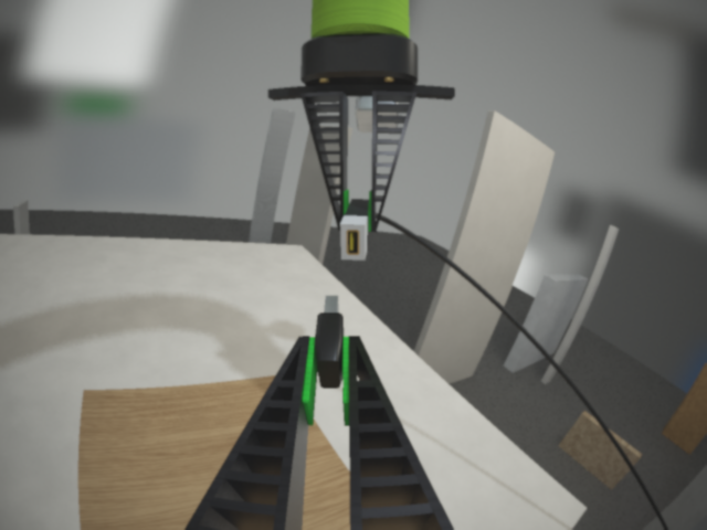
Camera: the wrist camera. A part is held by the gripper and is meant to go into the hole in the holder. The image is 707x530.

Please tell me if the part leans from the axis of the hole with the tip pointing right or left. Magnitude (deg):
Left, 8°

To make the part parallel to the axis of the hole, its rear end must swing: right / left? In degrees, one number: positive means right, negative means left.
-8

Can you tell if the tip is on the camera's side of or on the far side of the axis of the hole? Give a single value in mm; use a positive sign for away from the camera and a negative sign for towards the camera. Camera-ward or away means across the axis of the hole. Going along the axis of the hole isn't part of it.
-2.3

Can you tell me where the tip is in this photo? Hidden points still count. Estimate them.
(332, 308)

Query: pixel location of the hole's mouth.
(352, 242)

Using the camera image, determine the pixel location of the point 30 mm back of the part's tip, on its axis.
(329, 374)

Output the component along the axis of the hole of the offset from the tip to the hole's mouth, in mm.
63.0 mm

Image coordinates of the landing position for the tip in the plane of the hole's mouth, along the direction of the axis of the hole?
(353, 238)
